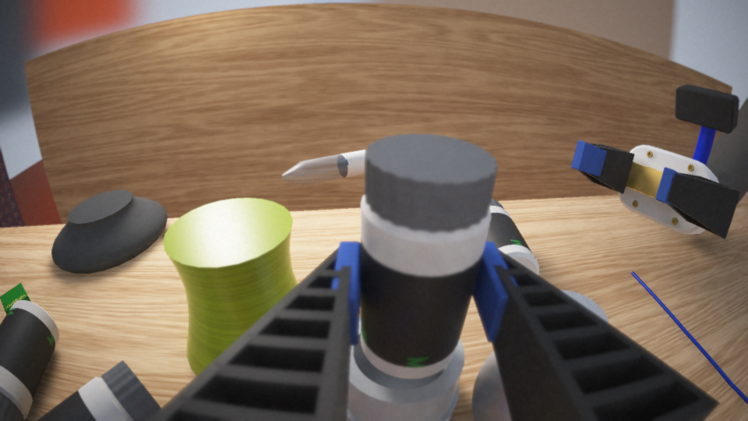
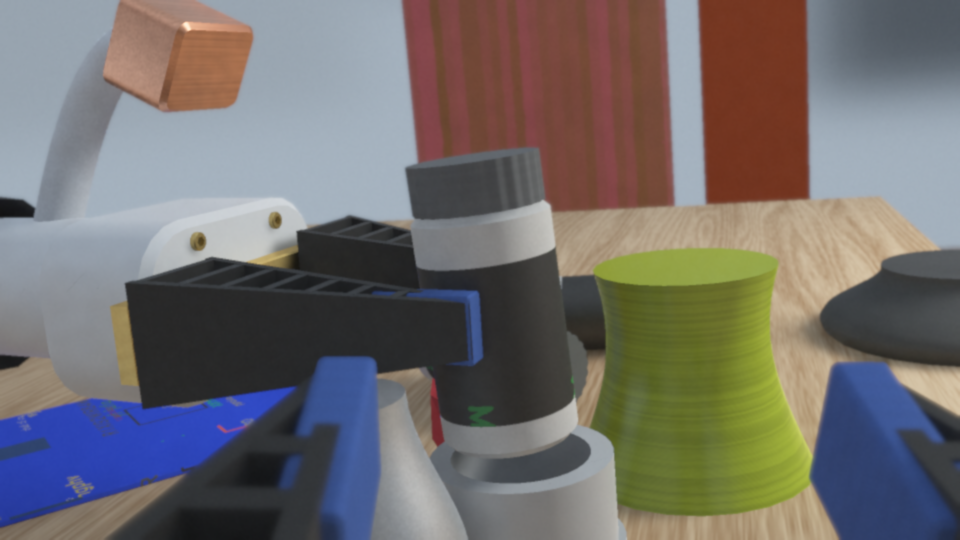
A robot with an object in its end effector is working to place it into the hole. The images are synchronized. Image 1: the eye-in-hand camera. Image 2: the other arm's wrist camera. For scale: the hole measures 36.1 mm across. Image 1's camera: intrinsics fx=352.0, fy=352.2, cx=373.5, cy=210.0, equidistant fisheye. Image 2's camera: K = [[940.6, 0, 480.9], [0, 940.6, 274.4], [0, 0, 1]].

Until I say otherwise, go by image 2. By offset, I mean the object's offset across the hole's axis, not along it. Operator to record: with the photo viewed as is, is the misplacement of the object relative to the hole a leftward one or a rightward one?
Leftward
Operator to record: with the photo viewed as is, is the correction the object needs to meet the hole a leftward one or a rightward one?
Rightward
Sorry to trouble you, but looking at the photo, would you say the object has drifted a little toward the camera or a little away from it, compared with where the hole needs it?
toward
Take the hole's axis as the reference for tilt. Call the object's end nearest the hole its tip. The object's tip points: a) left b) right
b
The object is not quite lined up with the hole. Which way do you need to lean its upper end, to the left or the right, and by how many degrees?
To the right, 3.2°
